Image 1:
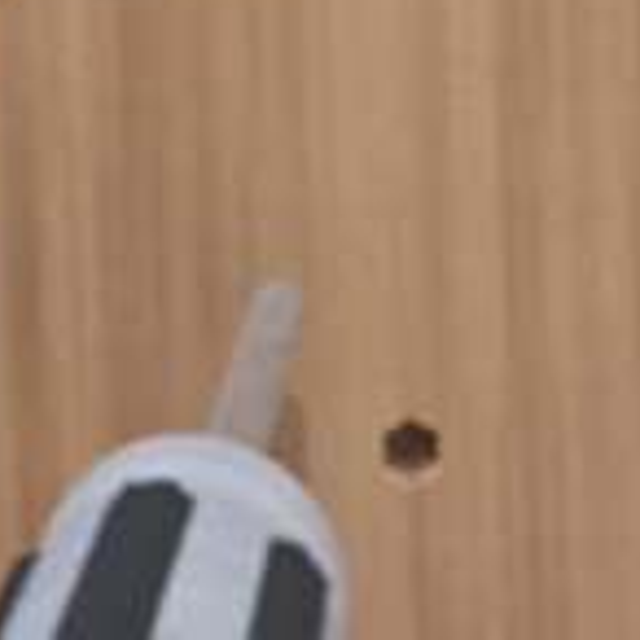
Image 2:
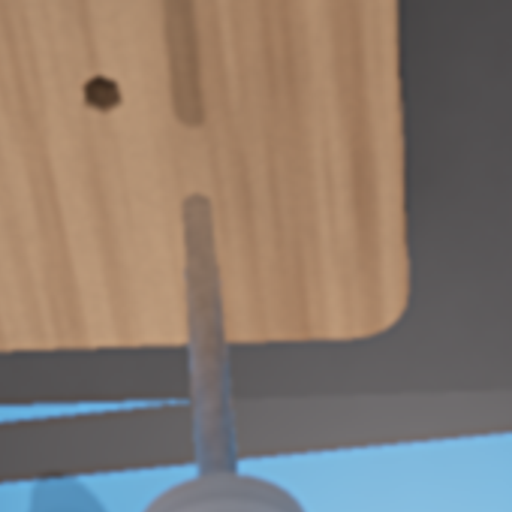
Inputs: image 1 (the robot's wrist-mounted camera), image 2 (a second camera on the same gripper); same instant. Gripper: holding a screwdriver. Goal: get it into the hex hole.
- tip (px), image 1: (279, 301)
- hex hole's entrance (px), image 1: (411, 452)
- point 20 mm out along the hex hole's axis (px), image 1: (448, 582)
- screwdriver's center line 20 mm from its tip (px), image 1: (245, 413)
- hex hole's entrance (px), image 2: (101, 93)
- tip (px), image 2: (196, 205)
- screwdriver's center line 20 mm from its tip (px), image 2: (207, 342)
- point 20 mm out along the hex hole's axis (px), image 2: (70, 225)
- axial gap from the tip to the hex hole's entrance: 3.5 mm
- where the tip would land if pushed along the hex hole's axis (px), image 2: (199, 183)
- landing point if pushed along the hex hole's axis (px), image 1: (276, 285)
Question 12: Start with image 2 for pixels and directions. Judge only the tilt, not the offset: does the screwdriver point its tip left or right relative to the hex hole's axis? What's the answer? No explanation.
left
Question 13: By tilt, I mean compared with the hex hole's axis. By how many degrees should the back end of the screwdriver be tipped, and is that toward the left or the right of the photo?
7.1°, toward the left.
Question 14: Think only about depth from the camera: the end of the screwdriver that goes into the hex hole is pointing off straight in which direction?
Away from the camera
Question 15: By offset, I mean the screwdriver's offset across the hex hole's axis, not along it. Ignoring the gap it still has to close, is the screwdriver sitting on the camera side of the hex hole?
No
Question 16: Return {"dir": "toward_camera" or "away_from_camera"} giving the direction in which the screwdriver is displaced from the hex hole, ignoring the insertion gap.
{"dir": "away_from_camera"}
